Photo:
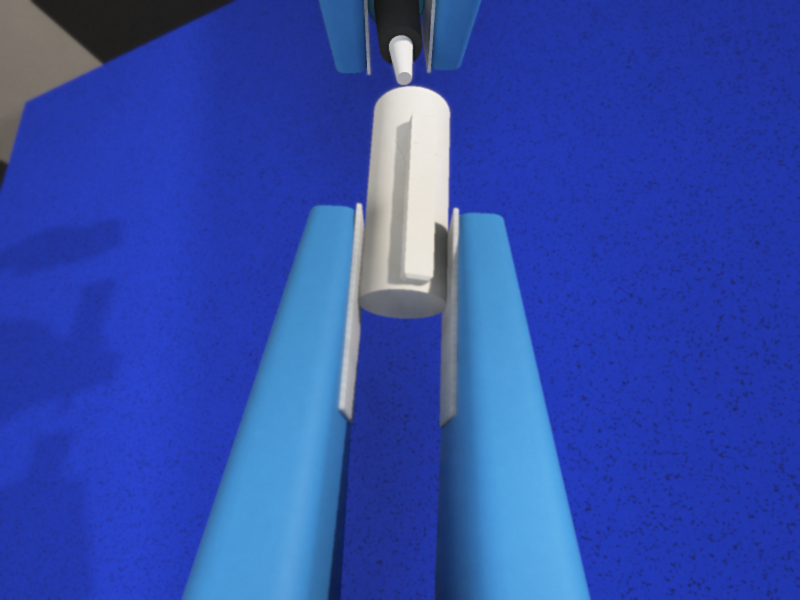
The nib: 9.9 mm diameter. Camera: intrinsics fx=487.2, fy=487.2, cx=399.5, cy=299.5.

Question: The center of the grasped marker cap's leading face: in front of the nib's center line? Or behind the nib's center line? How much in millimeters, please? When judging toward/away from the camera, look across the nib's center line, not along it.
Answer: in front, 1.8 mm
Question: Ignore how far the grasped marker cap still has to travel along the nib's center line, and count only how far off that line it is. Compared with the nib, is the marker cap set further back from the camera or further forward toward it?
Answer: Further forward
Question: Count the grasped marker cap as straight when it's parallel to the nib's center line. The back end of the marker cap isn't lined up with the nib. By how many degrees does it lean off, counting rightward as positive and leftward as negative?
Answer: -7.4°
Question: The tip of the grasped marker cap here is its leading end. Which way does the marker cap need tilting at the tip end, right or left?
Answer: Left
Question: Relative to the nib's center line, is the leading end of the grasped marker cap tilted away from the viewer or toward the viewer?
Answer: toward
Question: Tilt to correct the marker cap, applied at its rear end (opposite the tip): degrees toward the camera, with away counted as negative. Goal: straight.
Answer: 7.6°
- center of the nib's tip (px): (404, 78)
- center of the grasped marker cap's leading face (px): (411, 113)
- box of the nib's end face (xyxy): [396, 71, 411, 85]
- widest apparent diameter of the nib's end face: 15 px
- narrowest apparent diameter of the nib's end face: 13 px
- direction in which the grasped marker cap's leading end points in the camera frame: [0.05, -0.94, 0.34]
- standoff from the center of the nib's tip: 12.1 mm
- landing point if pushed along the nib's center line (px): (407, 70)
